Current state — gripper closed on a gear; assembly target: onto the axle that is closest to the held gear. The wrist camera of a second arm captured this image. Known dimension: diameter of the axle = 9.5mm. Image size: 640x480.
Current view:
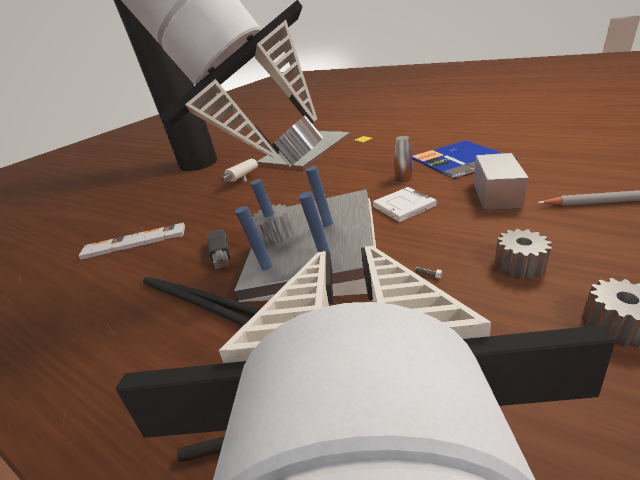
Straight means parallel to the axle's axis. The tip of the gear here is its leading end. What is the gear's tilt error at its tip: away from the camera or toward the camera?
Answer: The tip is off by 13° toward the camera.
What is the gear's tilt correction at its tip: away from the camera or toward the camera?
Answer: The tip needs 13° away from the camera.
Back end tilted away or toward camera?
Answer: away
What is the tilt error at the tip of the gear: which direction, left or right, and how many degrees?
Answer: Right, 23°
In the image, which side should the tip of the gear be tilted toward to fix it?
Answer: Left
